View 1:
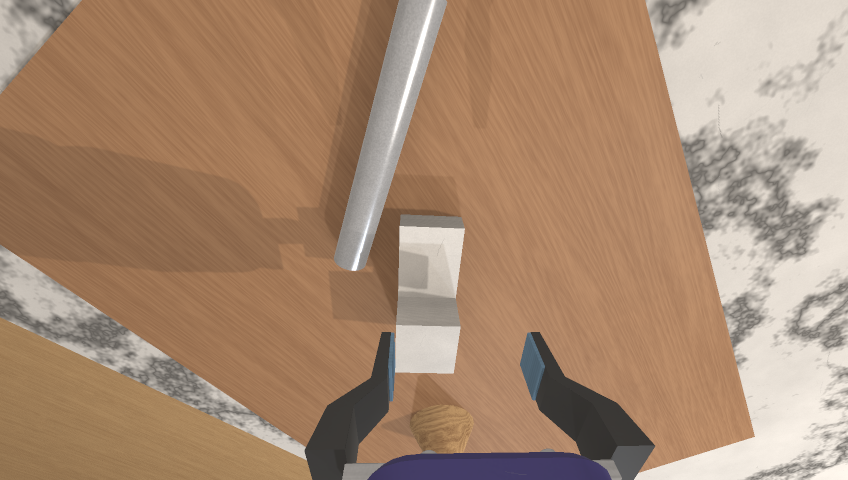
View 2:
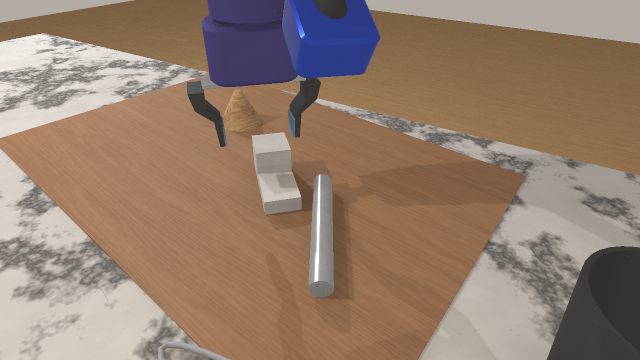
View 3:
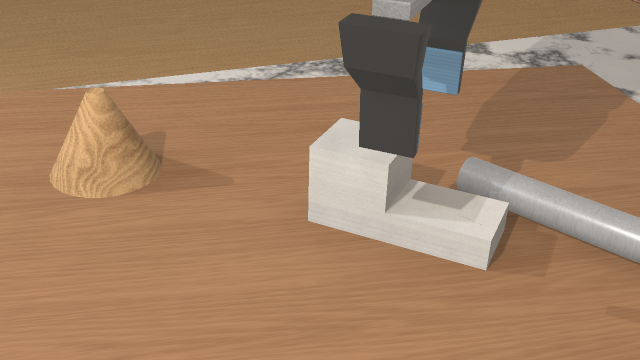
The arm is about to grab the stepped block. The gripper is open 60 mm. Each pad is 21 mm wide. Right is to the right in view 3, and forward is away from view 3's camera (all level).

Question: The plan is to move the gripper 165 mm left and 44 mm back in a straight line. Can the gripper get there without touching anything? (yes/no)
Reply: yes
